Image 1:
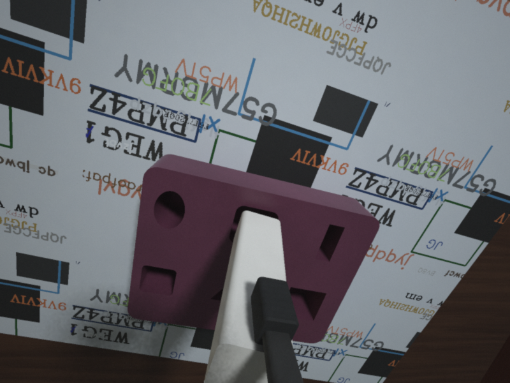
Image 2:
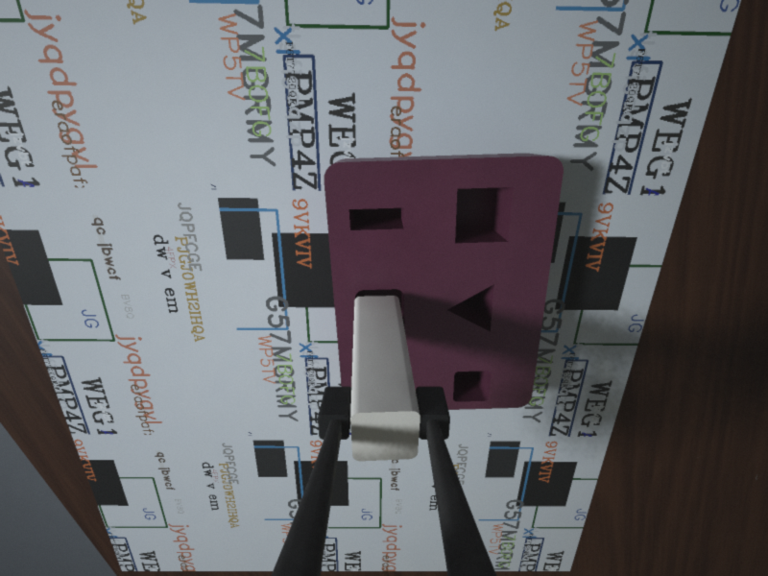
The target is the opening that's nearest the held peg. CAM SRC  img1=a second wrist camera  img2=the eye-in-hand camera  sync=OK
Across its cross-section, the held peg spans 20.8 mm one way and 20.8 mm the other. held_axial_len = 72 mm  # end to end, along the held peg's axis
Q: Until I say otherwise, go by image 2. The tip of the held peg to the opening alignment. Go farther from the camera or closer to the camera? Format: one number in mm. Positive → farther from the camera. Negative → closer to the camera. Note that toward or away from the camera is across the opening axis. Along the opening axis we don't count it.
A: 0.9

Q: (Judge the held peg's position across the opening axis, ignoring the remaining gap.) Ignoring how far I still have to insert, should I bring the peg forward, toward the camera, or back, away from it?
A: I should bring it back.

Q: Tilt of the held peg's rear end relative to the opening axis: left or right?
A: right

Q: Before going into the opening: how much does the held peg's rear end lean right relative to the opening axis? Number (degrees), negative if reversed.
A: 3

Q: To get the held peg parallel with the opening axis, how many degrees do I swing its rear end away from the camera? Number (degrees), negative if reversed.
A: -5

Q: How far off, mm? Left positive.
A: 1.5 mm

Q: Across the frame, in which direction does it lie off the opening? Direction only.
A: left
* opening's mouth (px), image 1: (253, 227)
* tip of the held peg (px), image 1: (256, 231)
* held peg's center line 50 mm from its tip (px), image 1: (251, 308)
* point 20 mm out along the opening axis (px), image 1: (255, 249)
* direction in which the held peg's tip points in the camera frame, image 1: [0.04, -0.39, 0.92]
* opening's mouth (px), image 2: (380, 311)
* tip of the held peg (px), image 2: (377, 315)
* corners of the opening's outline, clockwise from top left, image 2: (354, 290), (404, 288), (404, 332), (357, 334)
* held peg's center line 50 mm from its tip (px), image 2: (382, 387)
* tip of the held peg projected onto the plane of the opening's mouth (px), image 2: (377, 310)
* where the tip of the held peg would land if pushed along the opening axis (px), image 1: (255, 226)

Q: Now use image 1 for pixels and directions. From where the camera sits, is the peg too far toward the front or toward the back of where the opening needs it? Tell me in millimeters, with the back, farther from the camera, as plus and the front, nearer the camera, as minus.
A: -1.0 mm

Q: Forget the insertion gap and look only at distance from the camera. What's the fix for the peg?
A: Move it away from the camera.
